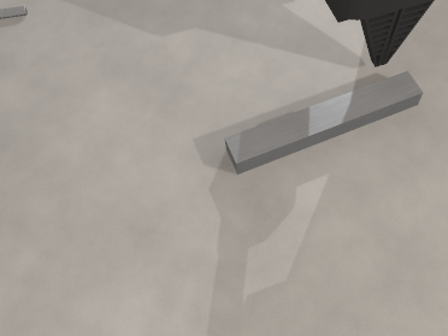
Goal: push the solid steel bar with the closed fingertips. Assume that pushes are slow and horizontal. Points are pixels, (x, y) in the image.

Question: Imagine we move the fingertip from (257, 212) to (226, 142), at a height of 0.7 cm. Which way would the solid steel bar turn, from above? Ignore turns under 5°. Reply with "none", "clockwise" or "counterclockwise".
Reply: clockwise
